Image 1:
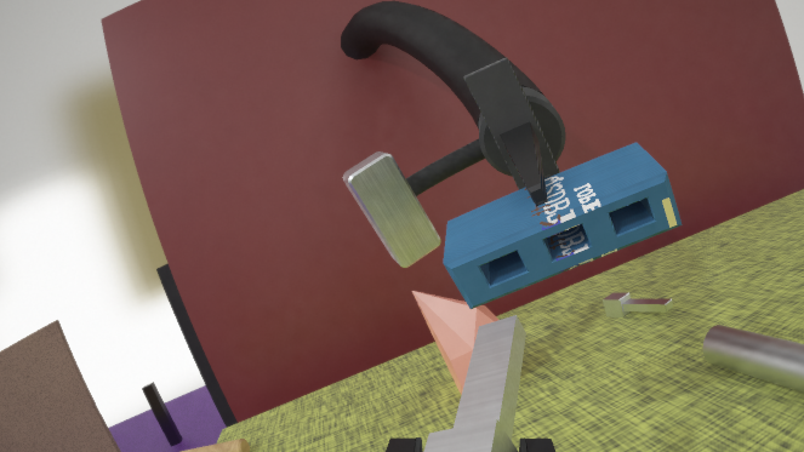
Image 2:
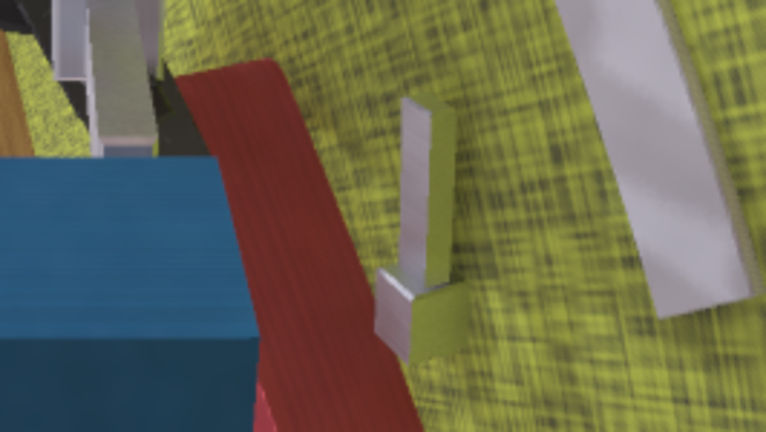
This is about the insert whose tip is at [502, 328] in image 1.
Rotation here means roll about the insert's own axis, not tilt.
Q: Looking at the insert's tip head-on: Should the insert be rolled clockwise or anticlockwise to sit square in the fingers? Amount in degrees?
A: anticlockwise, 27 degrees
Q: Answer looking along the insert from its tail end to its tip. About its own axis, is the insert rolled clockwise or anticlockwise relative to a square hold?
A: anticlockwise
